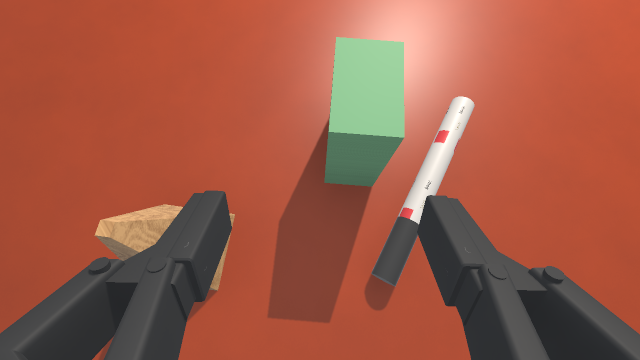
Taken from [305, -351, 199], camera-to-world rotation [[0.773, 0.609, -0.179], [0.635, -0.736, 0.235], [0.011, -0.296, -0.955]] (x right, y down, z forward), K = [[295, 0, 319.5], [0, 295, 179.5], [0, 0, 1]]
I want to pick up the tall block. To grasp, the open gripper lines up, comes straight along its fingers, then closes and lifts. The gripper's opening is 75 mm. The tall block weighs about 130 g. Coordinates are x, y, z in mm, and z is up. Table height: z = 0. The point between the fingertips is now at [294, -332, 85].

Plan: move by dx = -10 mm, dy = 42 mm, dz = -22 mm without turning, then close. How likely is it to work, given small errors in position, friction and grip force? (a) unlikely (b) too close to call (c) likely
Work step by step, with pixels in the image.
Open fingertips: [286, 142] and [435, 146]
Their height above the table: 63 mm
Way in: clear.
The fingers overlap it by 12 mm from their tips.
Width at the pads: 33 mm
Once gripped, the pads press on it head-on.
Weight: about 130 g
Center of mass: [357, 124]
The pads can hold that.
Answer: c
